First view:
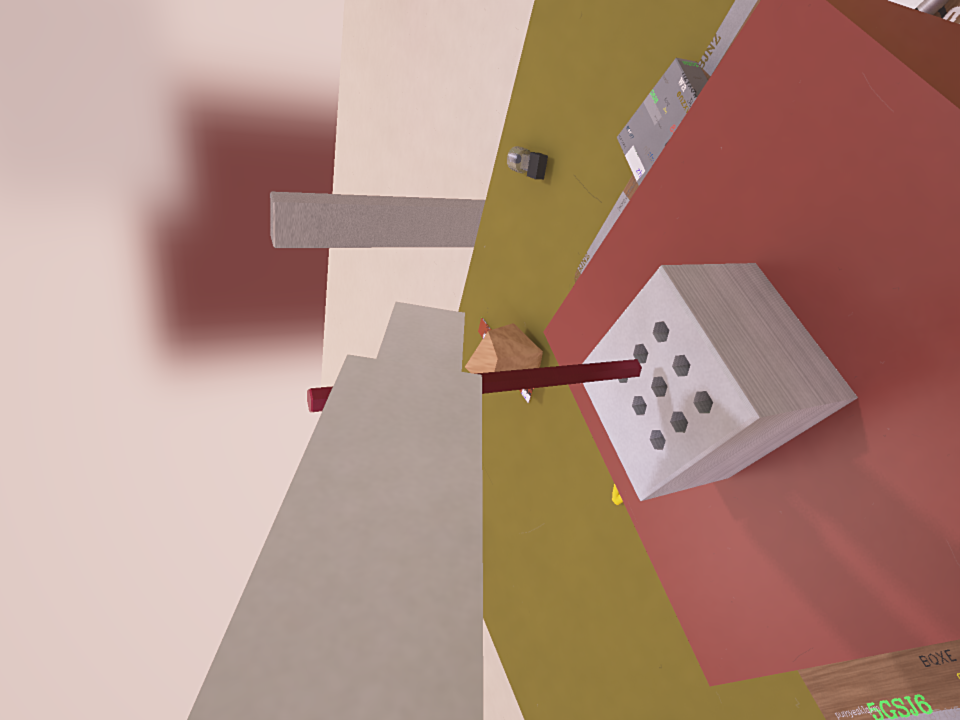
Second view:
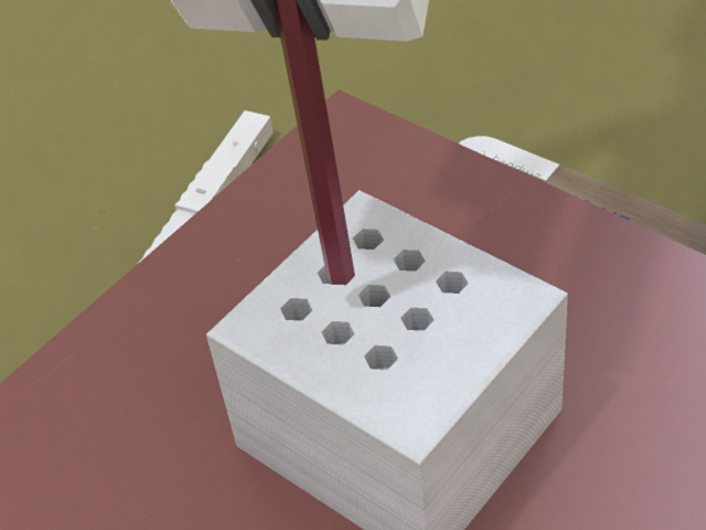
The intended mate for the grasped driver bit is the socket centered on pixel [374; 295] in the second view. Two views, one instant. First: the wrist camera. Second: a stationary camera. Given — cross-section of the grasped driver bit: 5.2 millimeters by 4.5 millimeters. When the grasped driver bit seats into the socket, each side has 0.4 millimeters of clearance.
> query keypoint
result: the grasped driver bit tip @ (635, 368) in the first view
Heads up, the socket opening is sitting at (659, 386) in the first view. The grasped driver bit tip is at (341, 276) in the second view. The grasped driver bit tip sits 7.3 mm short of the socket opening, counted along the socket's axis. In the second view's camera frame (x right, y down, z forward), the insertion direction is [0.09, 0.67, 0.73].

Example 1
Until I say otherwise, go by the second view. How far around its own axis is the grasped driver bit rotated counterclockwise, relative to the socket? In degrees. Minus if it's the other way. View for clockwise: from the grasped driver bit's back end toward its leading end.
2
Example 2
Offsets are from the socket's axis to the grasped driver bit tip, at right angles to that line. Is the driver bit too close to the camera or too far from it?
Too close
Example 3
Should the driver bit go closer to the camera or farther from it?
Farther
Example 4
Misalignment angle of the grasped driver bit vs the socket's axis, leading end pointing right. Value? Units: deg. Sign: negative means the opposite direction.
1
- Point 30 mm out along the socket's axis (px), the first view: (562, 401)
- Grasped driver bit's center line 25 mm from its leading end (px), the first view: (553, 376)
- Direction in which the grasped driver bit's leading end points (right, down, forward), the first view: [0.89, -0.07, 0.45]
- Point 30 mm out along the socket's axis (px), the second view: (360, 175)
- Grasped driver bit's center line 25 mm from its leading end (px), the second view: (322, 172)
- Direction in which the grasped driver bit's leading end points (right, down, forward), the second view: [0.12, 0.68, 0.72]
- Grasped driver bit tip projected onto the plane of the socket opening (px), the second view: (344, 303)
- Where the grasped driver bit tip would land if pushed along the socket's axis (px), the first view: (657, 365)
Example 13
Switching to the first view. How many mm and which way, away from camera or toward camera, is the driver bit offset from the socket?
1 mm toward the camera.
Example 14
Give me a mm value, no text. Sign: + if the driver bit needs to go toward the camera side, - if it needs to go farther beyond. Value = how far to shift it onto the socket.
-1
